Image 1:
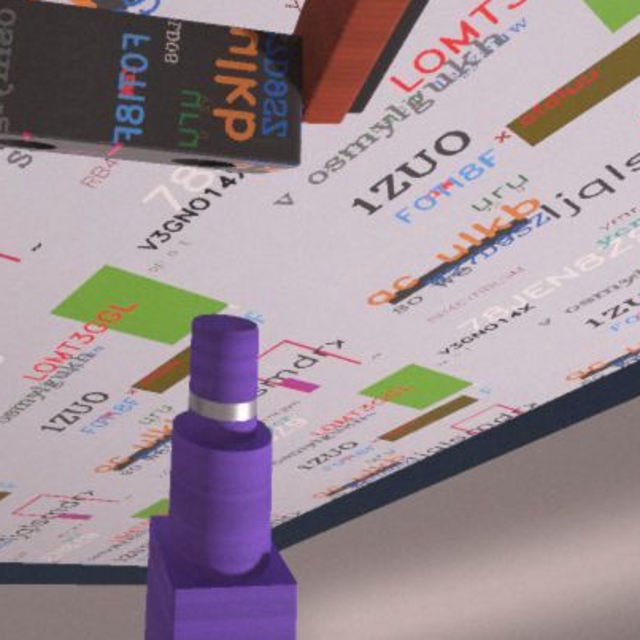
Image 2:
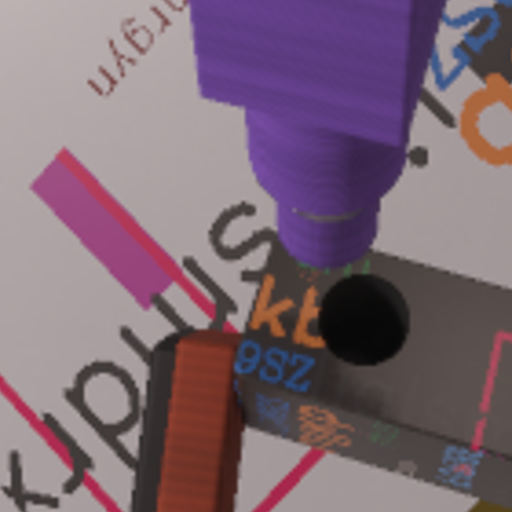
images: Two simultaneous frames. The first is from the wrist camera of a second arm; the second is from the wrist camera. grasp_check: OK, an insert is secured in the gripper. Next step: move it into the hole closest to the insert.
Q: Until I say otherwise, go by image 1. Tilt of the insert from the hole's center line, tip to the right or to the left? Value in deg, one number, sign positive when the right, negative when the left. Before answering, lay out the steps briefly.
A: Tip at (225, 322)
30 mm back along its center line: (219, 505)
If it were straight, that would be at (216, 515)
The difference has a component of 3.2 px to the right
At about 6.09 px/mm, that's 3.2 / 6.09 = 0.5 mm
Its rear end leans asin(0.5 / 30) = 1° that way, so its tip points to the left
Answer: -1

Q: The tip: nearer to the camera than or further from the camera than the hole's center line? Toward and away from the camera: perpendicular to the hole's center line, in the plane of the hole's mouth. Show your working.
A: Image 1: tip at (225, 322), hole at (203, 163)
Image 2: tip at (327, 223), hole at (364, 319)
Let g be the gap along the axis, d the offset away from image 1's camera, and s the offset to the right in image 1
s ≈ 5.3 mm
In image 1 it looks 27.5 mm out along the axis: 0.99 g + 0.11 d = 27.5
In image 2 it looks 9.8 mm out along the axis: 0.31 g + 0.94 d - 0.15 s = 9.8
Solving: g = 27.5 mm, d = 2.2 mm
Answer: further

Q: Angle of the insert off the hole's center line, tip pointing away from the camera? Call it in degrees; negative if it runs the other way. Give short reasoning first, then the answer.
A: Tip at (225, 322)
30 mm back along its center line: (219, 505)
If it were straight, that would be at (216, 515)
The difference has a component of 8.7 px further from the camera
At about 2.55 px/mm, that's 8.7 / 2.55 = 3.4 mm
Its rear end leans asin(3.4 / 30) = 7° that way, so its tip points nearer to the camera
Answer: -7

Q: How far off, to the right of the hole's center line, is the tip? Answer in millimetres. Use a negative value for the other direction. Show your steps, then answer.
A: Tip at (225, 322), hole at (203, 163)
Gap along the axis ≈ 27.5 mm
Pushed straight in, it lands at (232, 166)
Its miss has a component of 28.7 px to the right
Scale that way ≈ 5.42 px/mm
Offset = 28.7 / 5.42 = 5.3 mm
Answer: 5.3
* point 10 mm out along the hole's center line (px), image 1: (200, 218)
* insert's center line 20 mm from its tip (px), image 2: (328, 131)
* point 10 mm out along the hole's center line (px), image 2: (367, 293)
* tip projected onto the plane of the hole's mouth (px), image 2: (323, 303)
